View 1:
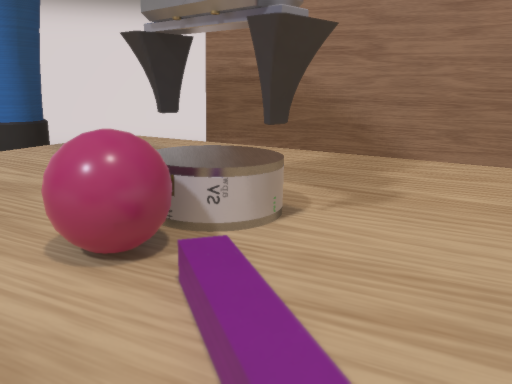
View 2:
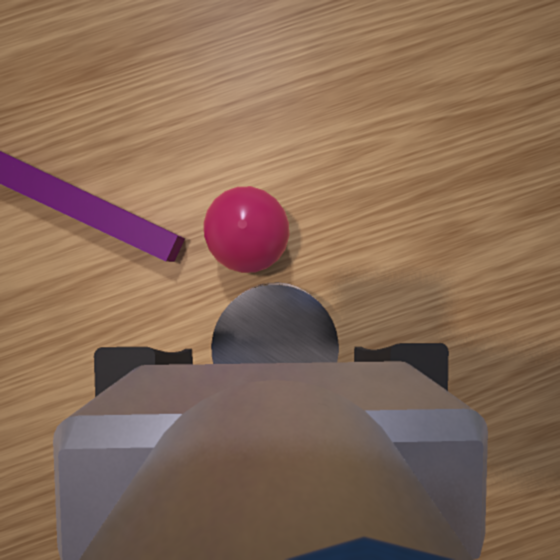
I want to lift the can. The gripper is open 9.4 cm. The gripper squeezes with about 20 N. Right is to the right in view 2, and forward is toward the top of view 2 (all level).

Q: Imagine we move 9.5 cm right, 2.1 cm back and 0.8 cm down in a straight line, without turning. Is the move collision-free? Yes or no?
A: Yes
